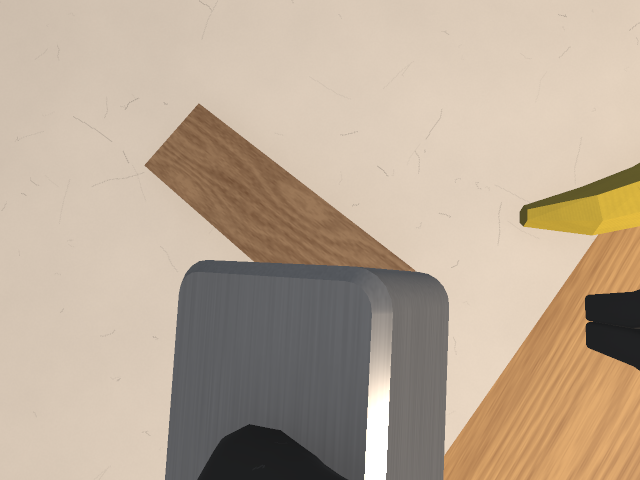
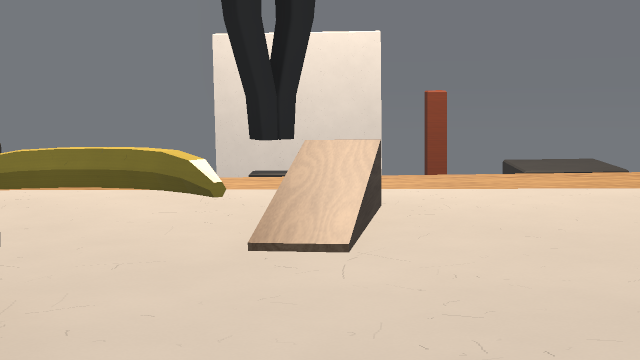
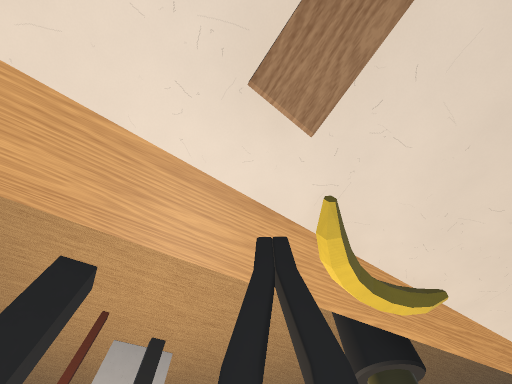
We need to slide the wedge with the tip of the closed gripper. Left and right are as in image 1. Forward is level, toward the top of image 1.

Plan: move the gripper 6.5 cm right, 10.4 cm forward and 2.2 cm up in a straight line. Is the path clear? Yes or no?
Yes
